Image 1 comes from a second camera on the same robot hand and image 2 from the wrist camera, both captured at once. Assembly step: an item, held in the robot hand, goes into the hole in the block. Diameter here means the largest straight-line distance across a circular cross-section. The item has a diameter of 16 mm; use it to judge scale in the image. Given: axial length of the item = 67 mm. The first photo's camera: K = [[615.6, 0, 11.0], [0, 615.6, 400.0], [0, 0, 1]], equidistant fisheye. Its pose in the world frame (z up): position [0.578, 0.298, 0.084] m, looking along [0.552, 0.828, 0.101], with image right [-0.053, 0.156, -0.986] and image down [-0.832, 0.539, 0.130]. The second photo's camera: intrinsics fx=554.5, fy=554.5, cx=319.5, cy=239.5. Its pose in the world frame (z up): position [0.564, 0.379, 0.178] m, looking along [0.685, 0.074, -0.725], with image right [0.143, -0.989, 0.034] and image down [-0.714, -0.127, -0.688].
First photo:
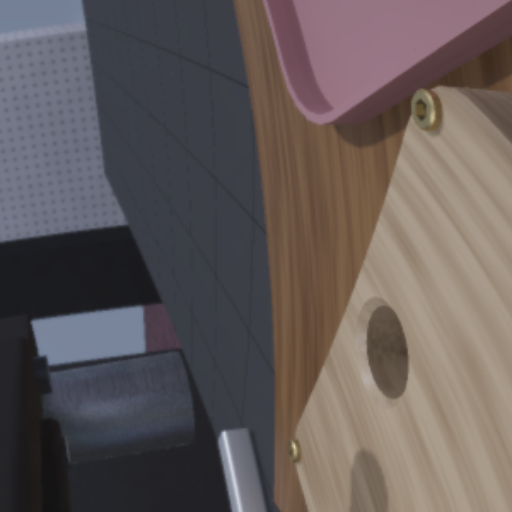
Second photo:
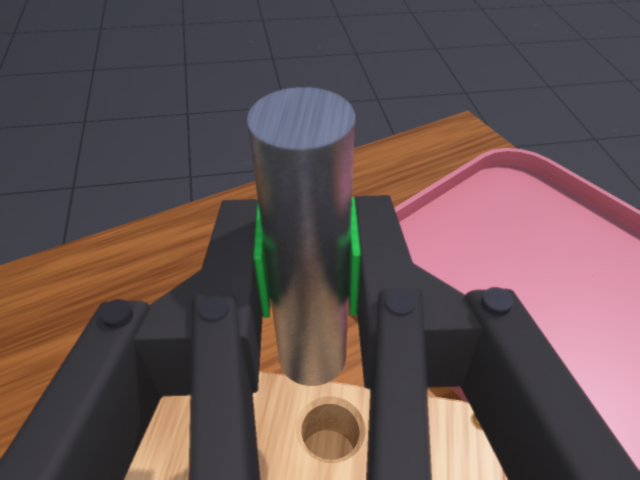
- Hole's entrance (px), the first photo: (380, 353)
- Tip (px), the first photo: (184, 397)
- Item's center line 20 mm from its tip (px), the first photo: (70, 416)
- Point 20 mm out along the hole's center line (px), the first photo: (278, 366)
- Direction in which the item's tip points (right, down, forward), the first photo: [0.98, -0.17, -0.13]
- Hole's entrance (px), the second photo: (330, 428)
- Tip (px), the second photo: (312, 355)
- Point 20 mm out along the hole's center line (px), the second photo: (334, 393)
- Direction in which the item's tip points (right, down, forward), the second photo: [0.02, 0.69, 0.73]
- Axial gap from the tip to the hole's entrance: 0.0360 m
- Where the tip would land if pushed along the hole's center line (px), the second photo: (309, 423)
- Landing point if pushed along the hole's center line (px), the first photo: (369, 371)
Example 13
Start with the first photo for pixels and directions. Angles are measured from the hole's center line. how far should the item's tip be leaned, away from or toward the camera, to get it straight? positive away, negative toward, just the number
+2°
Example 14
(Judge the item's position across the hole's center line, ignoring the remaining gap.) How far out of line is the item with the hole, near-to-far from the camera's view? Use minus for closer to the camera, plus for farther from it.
+5.4 mm
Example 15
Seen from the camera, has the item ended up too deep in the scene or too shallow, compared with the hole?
Too deep
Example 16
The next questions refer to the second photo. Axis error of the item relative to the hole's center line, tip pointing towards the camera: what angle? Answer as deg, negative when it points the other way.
0
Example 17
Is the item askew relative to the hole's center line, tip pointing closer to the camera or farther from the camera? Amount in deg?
0 degrees
